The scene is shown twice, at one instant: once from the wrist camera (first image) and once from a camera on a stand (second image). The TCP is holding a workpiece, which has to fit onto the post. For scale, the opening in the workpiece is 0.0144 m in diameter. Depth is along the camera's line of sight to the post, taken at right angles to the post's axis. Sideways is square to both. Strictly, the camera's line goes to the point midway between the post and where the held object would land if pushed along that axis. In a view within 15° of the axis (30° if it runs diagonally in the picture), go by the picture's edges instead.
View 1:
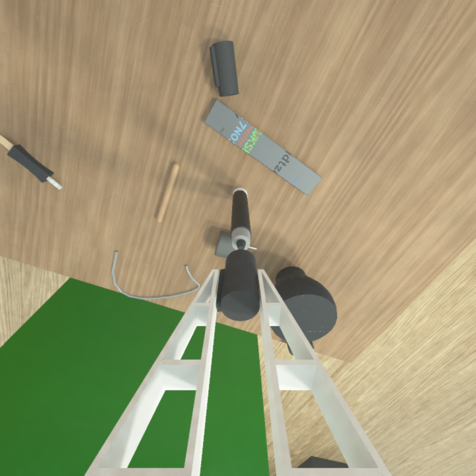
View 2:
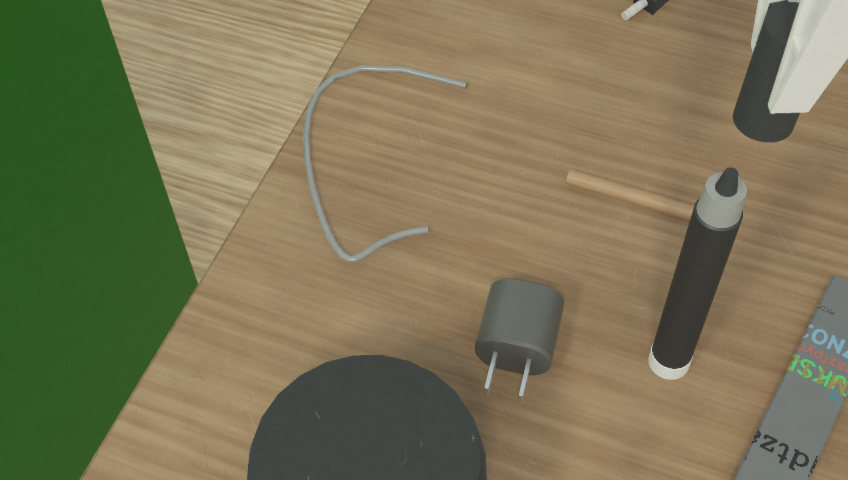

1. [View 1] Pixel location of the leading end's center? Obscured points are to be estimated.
(240, 262)

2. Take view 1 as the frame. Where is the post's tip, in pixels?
(241, 248)

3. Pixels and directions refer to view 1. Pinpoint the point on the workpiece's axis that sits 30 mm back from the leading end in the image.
(240, 297)

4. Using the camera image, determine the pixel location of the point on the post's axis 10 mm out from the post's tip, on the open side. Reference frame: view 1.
(241, 257)

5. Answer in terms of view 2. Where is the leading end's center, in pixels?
(763, 120)

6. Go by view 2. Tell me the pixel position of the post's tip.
(731, 172)

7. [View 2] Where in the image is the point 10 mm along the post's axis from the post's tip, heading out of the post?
(738, 150)

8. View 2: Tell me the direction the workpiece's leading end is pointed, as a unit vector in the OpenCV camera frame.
[0.00, 0.60, 0.80]

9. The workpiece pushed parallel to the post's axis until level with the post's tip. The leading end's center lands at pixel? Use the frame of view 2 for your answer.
(745, 171)

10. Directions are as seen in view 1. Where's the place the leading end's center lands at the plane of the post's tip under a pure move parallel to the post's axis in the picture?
(240, 243)

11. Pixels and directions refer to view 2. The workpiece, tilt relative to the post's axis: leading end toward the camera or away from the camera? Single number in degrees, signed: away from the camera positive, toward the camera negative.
-1.8

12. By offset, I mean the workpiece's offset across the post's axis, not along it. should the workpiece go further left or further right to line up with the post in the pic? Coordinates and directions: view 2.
further left

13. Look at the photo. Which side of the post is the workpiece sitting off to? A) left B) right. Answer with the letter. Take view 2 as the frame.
B

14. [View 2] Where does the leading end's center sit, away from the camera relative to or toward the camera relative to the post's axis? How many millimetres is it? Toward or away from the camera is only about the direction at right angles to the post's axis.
Away, 2.2 mm
